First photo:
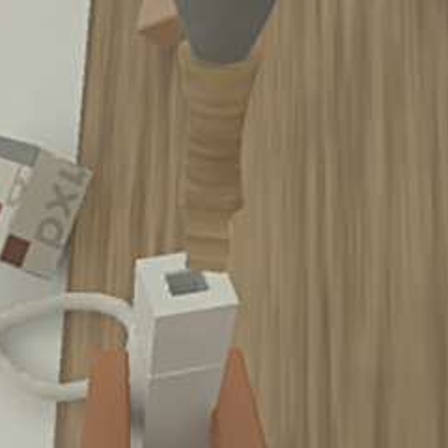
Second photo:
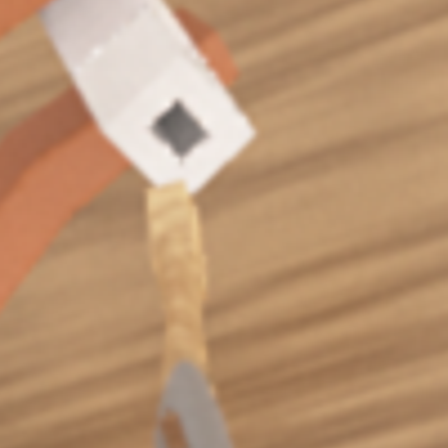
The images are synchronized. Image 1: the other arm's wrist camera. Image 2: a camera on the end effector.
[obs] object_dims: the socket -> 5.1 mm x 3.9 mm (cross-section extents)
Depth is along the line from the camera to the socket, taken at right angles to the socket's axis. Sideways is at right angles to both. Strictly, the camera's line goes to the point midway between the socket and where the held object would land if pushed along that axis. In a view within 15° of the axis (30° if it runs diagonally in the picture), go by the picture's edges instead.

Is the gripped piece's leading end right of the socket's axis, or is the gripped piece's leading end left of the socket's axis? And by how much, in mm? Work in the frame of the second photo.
left, 4.0 mm
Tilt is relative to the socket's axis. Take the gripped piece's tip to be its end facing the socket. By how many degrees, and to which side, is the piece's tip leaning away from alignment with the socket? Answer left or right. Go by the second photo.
11 degrees, right
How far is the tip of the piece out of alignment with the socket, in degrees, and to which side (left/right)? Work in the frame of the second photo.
11 degrees, right
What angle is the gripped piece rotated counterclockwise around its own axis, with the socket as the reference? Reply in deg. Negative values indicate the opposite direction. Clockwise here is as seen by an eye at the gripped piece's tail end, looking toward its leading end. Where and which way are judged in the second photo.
-24
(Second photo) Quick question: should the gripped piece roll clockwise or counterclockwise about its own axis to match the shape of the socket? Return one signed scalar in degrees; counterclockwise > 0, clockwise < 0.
24
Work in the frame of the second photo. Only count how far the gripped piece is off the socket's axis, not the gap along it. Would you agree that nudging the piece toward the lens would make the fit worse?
No
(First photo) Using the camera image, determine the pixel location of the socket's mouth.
(186, 281)
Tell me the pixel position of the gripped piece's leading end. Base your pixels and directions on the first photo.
(207, 261)
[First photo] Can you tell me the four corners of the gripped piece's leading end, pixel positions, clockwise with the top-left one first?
(192, 248), (225, 252), (221, 273), (189, 269)
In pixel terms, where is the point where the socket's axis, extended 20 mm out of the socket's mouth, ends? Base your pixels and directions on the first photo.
(203, 162)
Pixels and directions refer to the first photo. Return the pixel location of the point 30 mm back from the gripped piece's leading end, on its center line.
(218, 78)
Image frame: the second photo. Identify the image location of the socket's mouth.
(179, 132)
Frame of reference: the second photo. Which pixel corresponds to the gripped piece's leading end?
(172, 202)
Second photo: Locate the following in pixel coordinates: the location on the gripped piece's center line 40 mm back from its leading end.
(193, 432)
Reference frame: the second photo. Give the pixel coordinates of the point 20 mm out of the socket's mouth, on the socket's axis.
(237, 222)
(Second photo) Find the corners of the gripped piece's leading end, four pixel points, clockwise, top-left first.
(151, 188), (182, 178), (193, 217), (163, 226)
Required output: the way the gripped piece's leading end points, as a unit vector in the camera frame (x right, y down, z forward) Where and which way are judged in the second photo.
[-0.01, -0.63, 0.78]
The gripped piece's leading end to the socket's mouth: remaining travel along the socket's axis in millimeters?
8.2 mm
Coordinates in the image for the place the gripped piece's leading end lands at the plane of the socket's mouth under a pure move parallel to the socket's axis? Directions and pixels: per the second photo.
(151, 166)
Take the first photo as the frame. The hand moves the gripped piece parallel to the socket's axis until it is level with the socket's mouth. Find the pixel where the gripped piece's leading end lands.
(200, 304)
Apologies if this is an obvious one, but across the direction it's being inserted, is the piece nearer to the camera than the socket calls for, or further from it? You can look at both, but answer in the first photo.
nearer
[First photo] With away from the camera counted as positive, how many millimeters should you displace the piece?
3.6 mm
